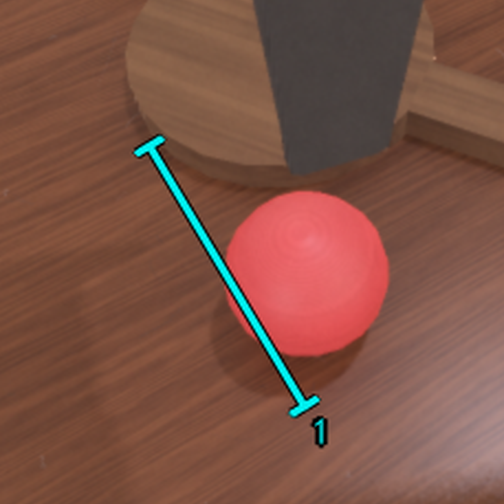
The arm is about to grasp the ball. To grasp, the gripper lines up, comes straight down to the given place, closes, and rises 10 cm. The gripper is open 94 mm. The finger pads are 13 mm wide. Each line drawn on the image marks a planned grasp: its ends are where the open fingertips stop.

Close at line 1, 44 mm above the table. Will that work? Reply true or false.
false
